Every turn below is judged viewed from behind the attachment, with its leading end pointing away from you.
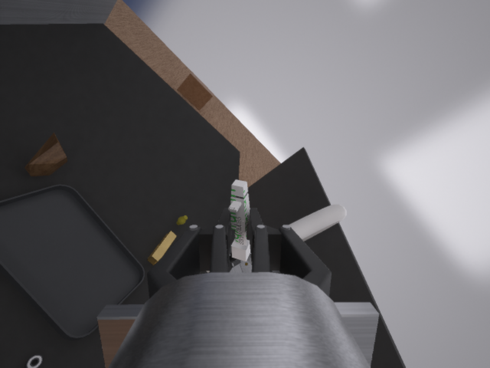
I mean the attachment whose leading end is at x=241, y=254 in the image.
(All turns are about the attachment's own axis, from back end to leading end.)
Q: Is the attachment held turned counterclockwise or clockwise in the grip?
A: Clockwise
